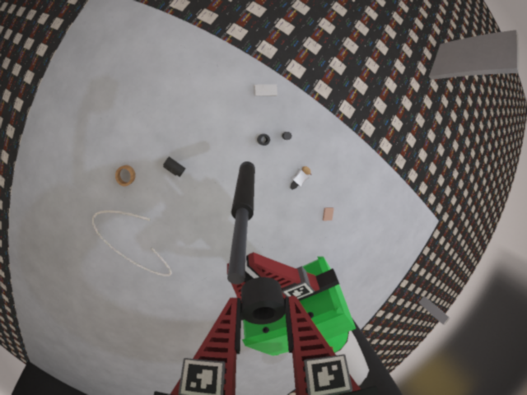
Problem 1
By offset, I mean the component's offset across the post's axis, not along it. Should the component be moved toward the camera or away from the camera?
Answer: toward the camera

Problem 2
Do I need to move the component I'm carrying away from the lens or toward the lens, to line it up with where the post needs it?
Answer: I need to move it toward the lens.

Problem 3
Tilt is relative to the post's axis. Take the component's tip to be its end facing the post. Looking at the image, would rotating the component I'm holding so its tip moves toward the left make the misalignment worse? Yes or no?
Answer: Yes

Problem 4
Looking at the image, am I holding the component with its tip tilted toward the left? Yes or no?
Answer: Yes

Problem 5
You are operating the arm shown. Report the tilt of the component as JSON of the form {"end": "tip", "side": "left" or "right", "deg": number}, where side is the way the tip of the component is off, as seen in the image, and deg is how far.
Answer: {"end": "tip", "side": "left", "deg": 4.2}

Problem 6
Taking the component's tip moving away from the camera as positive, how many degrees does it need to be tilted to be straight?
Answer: -3.2°

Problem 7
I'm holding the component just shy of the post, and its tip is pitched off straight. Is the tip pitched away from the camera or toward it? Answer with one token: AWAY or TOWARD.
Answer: AWAY

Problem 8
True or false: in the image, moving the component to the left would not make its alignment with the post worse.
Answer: True
